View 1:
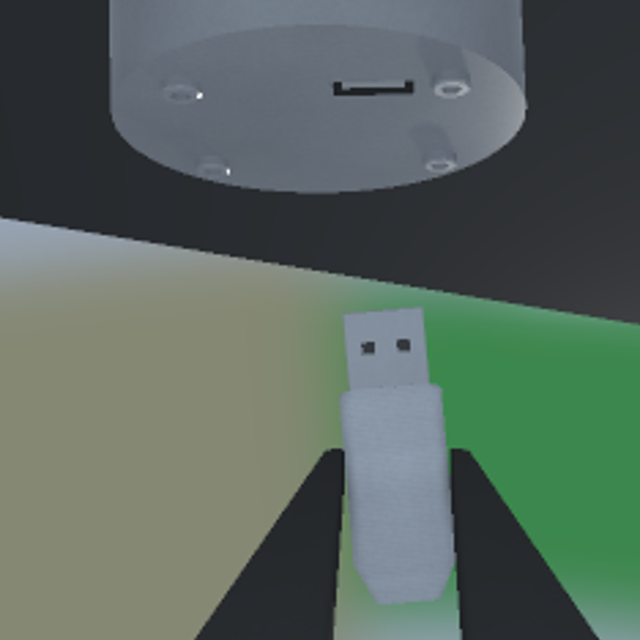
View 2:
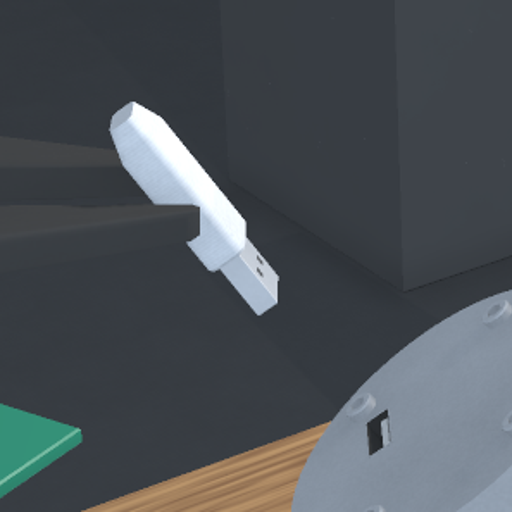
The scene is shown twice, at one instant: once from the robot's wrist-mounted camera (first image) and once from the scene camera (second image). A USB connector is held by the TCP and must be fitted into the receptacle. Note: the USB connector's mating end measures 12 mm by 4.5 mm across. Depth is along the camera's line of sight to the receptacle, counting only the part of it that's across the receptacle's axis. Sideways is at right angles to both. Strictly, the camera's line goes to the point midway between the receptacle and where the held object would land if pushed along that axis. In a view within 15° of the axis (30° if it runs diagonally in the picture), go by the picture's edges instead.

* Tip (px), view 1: (382, 312)
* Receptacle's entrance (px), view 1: (373, 88)
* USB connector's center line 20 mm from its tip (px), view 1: (394, 443)
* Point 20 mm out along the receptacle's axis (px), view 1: (378, 214)
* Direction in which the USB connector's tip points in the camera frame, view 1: [-0.09, -0.99, 0.09]
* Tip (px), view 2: (268, 296)
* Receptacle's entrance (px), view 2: (378, 432)
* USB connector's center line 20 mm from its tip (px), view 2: (202, 214)
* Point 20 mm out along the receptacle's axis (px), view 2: (314, 357)
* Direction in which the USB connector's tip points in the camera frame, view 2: [0.58, 0.77, 0.26]
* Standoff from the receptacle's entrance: 35 mm
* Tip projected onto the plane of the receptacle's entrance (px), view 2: (381, 429)
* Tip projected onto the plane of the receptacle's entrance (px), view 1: (374, 90)
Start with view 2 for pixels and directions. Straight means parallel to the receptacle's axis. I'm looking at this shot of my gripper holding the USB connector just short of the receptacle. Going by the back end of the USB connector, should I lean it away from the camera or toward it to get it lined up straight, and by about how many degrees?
Toward the camera, 3°
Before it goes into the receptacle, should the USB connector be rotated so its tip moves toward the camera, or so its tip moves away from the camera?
It should be rotated so its tip moves away from the camera.
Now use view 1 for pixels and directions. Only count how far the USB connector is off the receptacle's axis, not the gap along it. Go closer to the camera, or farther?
Closer.
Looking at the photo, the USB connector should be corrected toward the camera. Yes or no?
Yes
